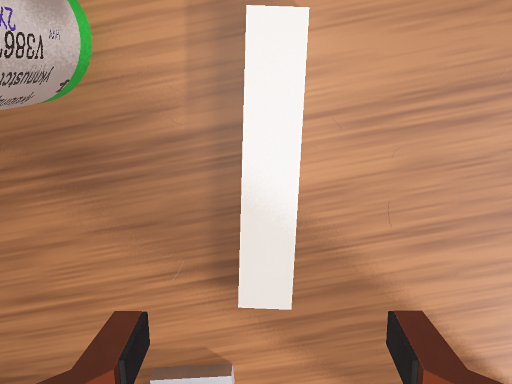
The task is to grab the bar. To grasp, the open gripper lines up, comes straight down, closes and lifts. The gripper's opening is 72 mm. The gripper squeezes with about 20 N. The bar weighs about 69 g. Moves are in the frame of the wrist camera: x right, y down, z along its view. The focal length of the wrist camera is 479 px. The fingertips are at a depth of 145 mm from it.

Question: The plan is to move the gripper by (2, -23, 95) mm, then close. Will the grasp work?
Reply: Yes.
